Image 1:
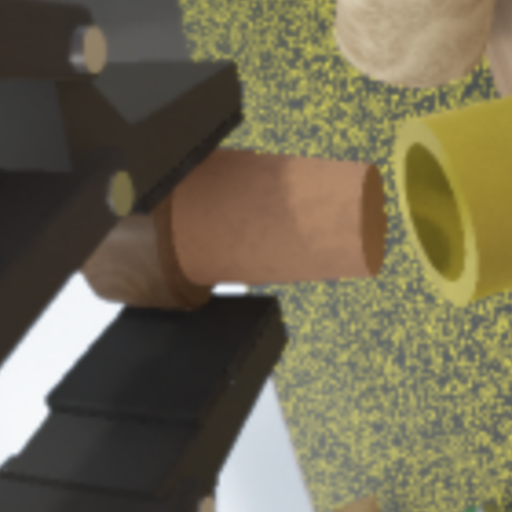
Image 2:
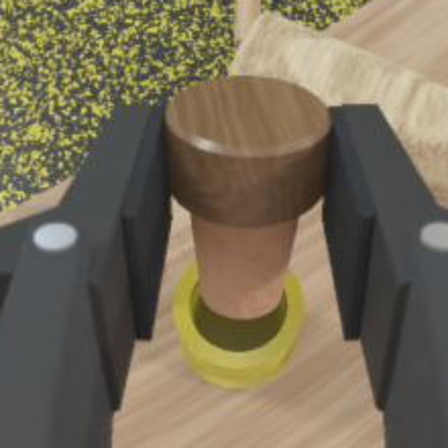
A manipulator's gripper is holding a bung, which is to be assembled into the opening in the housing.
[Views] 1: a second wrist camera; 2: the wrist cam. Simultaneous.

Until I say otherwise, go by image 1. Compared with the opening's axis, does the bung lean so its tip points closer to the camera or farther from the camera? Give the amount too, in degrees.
closer, 31°
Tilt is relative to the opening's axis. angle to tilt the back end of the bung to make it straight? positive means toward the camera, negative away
+31°
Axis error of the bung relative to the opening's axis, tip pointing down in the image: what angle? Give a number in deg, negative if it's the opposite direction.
15
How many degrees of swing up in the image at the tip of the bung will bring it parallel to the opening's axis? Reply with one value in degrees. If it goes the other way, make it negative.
15
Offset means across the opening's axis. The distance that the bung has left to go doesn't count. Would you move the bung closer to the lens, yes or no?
Yes
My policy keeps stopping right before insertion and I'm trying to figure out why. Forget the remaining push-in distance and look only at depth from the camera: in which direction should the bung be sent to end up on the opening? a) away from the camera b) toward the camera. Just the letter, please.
b
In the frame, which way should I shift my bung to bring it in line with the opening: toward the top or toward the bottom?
bottom
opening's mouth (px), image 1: [432, 212]
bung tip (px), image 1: [374, 220]
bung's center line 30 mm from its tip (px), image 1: [170, 214]
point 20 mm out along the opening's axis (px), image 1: [295, 248]
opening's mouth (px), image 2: [238, 305]
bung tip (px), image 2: [241, 290]
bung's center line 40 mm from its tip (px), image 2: [248, 109]
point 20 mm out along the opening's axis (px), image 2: [239, 285]
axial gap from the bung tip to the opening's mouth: 8 mm
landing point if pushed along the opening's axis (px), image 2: [241, 298]
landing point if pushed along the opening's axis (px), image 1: [428, 206]
